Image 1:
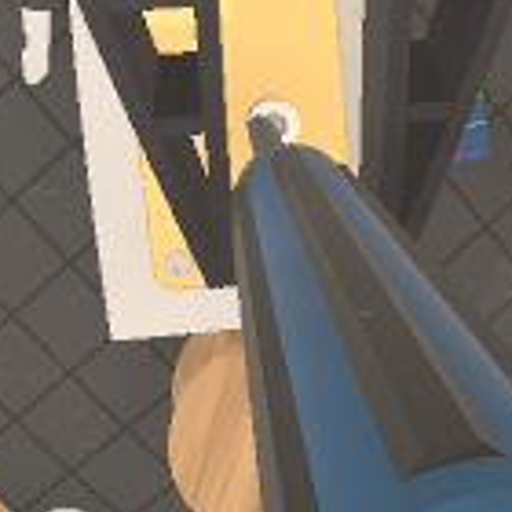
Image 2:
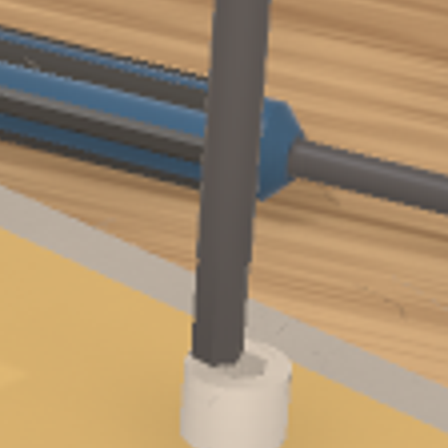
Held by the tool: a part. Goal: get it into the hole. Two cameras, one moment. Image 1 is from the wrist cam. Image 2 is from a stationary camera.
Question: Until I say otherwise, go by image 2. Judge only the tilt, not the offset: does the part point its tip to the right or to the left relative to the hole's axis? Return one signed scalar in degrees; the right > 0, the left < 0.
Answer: 0

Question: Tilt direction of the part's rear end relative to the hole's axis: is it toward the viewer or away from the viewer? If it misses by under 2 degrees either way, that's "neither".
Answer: neither

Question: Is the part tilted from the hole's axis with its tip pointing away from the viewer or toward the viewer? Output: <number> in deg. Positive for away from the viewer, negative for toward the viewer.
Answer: 1

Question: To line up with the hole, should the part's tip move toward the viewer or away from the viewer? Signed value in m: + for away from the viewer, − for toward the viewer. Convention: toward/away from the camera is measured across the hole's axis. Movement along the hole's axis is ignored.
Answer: 0.0020

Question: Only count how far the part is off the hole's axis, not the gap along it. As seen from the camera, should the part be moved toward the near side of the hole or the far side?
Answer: far

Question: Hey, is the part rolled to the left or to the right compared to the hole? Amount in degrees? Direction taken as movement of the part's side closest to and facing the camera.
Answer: Hard to tell from this view: probably between 20 degrees left and 13 degrees right. I'd look again from closer, or from another side.
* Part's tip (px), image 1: (259, 126)
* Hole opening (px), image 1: (273, 125)
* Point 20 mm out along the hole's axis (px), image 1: (283, 141)
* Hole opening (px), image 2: (238, 364)
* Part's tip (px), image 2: (216, 355)
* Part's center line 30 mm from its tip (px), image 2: (238, 54)
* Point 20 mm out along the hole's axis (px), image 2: (255, 165)
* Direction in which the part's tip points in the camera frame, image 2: [-0.10, 0.89, 0.45]
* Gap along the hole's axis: 0.0017 m
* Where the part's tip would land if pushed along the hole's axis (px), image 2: (215, 372)
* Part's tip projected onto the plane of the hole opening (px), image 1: (258, 125)

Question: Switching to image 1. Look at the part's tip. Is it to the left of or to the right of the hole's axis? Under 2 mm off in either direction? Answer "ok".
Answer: Left
